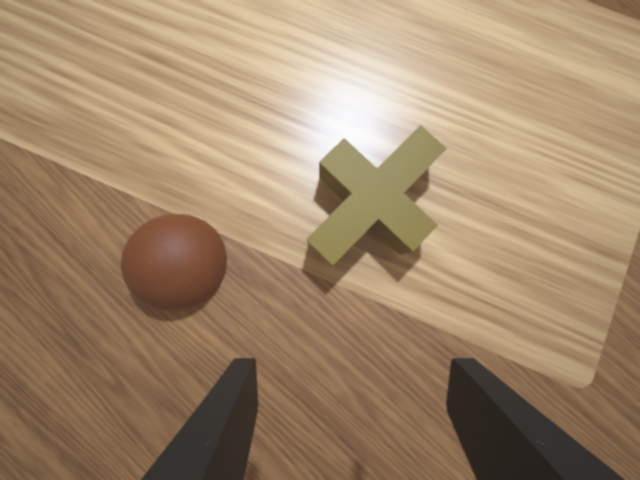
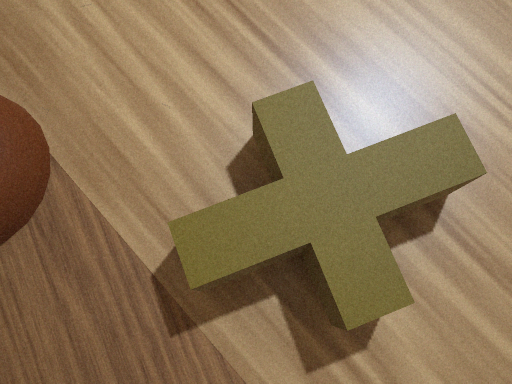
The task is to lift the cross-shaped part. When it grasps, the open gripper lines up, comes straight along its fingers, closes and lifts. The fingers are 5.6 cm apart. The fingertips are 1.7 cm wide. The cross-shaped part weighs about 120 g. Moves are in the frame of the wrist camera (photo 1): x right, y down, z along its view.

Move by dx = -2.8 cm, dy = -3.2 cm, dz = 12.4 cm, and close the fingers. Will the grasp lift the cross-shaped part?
No.

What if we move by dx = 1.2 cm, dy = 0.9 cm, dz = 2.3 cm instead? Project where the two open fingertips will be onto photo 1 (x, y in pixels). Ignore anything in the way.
(303, 378) and (455, 378)

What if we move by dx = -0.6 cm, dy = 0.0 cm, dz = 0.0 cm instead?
(235, 382) and (426, 382)

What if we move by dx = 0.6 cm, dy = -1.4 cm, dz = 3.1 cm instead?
(288, 310) and (429, 310)
